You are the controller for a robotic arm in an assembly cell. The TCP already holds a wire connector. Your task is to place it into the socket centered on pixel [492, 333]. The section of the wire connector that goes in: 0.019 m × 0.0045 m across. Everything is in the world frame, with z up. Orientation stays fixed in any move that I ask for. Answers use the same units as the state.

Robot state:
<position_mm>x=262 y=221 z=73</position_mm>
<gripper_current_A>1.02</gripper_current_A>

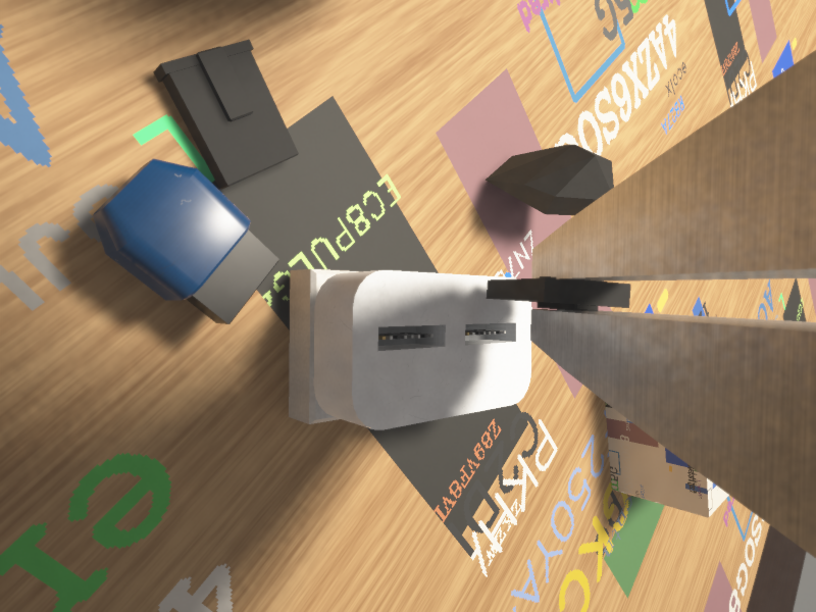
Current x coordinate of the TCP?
262
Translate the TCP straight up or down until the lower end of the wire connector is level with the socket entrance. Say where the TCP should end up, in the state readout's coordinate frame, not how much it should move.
x=262 y=221 z=67
